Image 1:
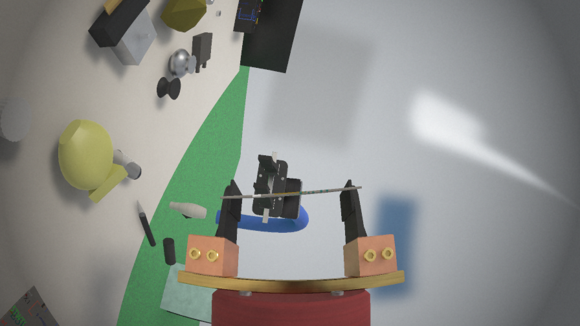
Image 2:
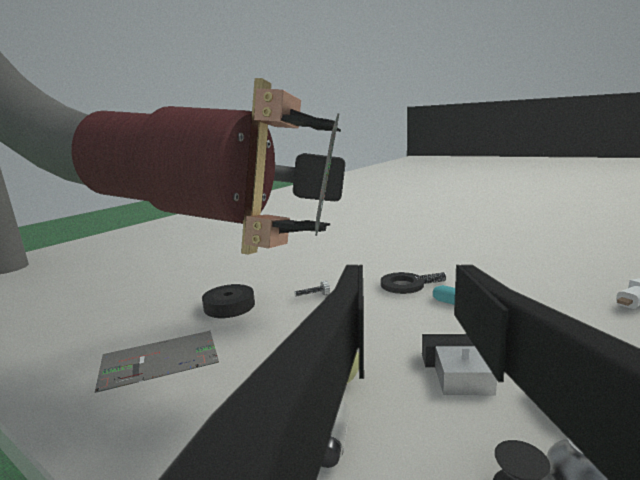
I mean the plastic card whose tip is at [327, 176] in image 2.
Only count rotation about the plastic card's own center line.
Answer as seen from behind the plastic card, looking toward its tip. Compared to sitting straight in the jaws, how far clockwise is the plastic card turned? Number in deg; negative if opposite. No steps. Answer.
-4
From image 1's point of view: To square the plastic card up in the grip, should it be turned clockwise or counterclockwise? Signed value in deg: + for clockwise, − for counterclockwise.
4
